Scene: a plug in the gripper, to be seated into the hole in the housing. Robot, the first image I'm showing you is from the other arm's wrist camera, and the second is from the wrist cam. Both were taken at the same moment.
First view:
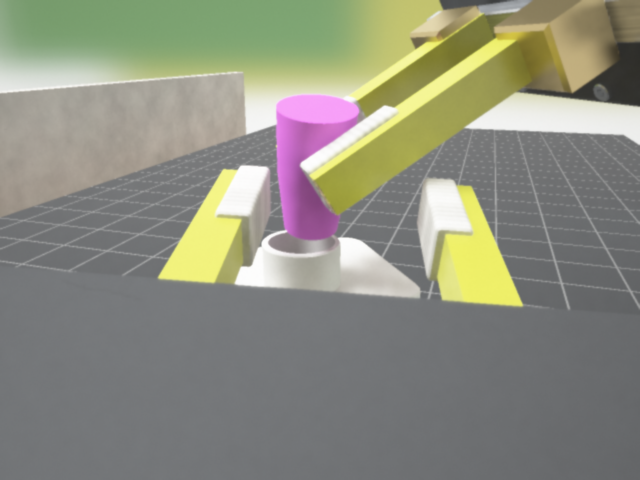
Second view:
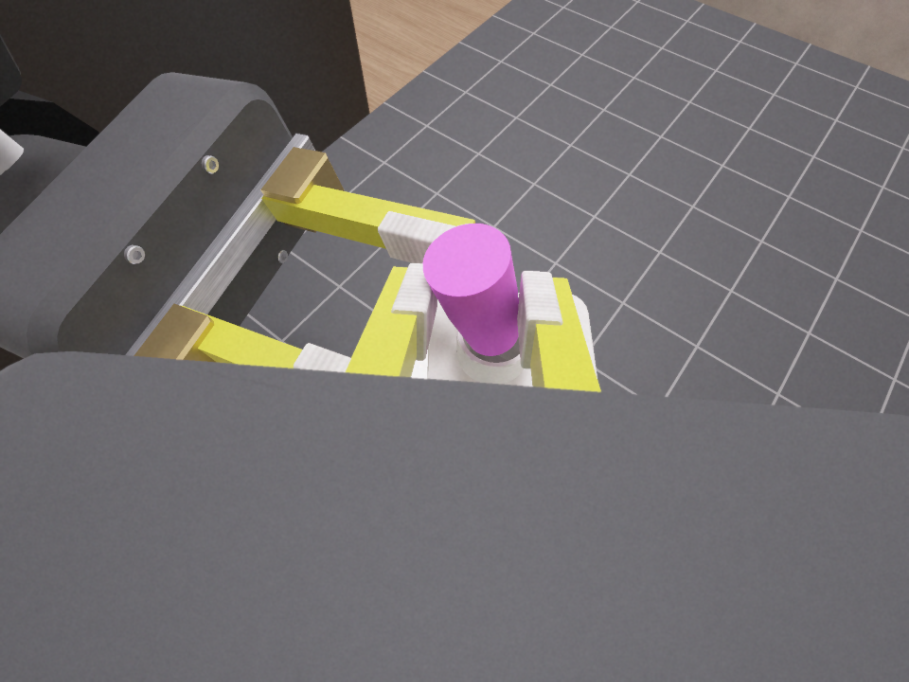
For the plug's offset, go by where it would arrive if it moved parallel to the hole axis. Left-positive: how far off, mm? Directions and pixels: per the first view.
-3 mm

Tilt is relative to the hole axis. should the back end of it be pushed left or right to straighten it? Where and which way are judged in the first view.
left

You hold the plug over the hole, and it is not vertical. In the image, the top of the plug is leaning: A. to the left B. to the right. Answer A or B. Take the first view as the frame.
B

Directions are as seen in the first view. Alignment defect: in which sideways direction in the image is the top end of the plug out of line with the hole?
Right

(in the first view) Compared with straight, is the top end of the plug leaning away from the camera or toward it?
Toward
